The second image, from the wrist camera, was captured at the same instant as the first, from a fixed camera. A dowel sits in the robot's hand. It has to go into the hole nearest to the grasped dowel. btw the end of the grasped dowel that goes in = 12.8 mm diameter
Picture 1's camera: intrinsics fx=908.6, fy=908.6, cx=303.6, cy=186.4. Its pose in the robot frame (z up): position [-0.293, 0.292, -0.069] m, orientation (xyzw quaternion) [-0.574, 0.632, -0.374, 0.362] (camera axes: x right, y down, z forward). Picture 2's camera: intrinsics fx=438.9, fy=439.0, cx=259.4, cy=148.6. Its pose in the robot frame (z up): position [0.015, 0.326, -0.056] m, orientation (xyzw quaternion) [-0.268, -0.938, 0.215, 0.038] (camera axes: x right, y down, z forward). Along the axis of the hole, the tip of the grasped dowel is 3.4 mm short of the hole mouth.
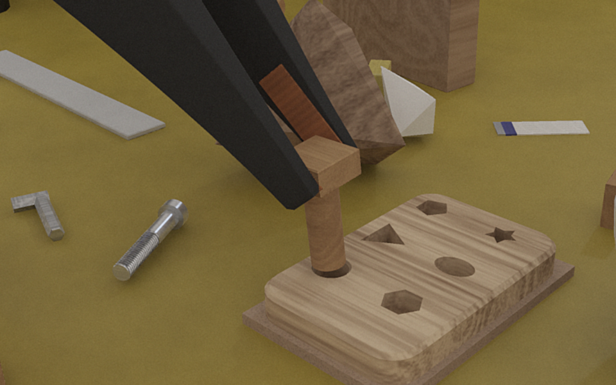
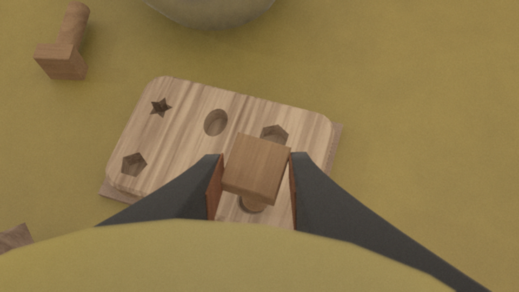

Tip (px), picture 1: [328, 261]
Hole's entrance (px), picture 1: [331, 267]
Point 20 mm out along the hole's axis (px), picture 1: [330, 220]
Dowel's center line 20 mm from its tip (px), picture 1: [323, 214]
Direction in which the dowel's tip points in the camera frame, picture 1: [0.10, 0.87, 0.47]
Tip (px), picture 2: [255, 197]
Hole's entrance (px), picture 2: [252, 199]
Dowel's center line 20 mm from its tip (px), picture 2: [256, 184]
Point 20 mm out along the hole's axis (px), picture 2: [249, 184]
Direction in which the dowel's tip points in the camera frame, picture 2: [-0.01, 0.37, 0.93]
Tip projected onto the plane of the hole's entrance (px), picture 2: [256, 200]
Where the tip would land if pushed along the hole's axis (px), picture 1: [328, 269]
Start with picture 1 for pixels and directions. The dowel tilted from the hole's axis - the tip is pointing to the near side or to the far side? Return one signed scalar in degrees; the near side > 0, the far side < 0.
-1
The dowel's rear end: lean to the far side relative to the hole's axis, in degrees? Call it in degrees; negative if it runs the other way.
-1
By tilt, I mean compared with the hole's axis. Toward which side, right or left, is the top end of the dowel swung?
left
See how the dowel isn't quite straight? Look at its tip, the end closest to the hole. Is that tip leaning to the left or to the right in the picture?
Right
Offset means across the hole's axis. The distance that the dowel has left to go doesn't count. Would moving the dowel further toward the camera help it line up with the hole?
No
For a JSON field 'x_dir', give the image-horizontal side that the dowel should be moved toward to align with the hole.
right
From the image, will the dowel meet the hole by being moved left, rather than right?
No
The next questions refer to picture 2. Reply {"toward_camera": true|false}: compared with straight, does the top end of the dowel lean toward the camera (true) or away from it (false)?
{"toward_camera": true}
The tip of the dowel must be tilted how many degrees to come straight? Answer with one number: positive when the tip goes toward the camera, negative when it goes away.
+4°
